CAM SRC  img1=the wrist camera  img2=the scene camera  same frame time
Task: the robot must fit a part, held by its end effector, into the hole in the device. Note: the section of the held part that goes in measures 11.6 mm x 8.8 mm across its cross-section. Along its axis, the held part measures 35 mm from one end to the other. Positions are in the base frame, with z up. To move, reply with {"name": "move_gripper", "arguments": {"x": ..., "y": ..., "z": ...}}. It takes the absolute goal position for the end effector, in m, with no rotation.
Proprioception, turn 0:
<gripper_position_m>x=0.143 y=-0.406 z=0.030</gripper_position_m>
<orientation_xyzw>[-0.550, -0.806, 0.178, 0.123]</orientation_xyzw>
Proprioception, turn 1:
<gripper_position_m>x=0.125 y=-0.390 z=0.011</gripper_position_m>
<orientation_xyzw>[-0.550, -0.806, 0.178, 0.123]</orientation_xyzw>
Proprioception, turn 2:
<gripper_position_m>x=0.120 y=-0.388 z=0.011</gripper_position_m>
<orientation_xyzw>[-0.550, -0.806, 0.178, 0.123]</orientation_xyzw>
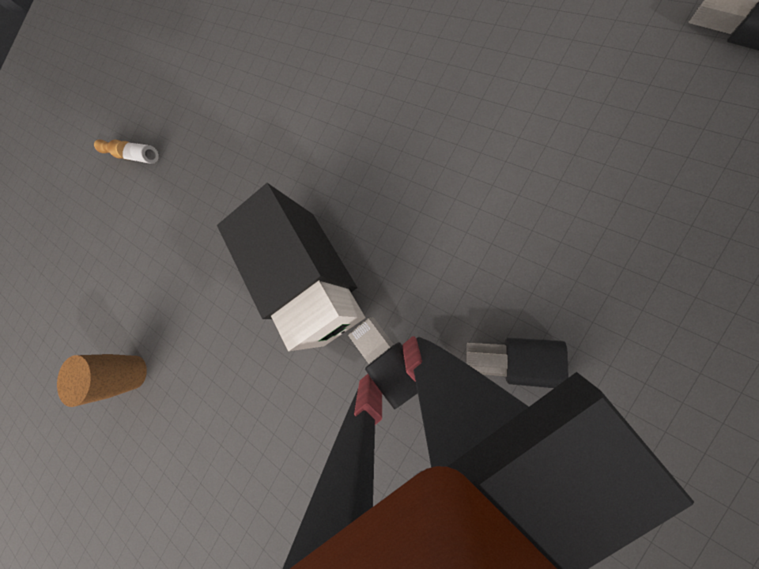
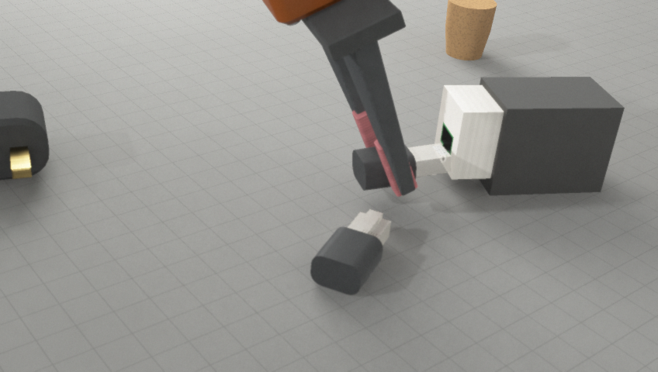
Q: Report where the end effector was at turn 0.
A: x=0.143 y=-0.406 z=0.030
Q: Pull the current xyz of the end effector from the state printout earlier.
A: x=0.120 y=-0.388 z=0.011
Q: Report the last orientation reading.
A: [-0.550, -0.806, 0.178, 0.123]
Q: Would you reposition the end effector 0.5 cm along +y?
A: {"name": "move_gripper", "arguments": {"x": 0.120, "y": -0.383, "z": 0.011}}
